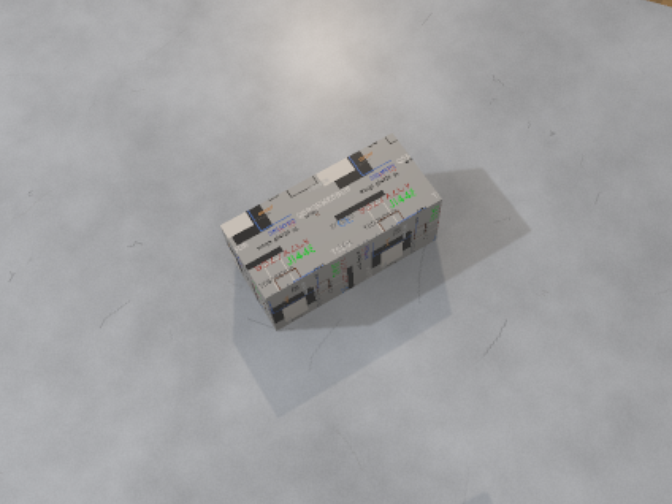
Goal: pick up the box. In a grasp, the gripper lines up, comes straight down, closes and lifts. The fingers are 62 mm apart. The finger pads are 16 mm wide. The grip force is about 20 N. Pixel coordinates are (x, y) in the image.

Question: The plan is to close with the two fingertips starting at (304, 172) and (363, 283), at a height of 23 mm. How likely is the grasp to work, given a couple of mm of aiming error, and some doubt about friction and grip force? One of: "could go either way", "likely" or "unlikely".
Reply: likely
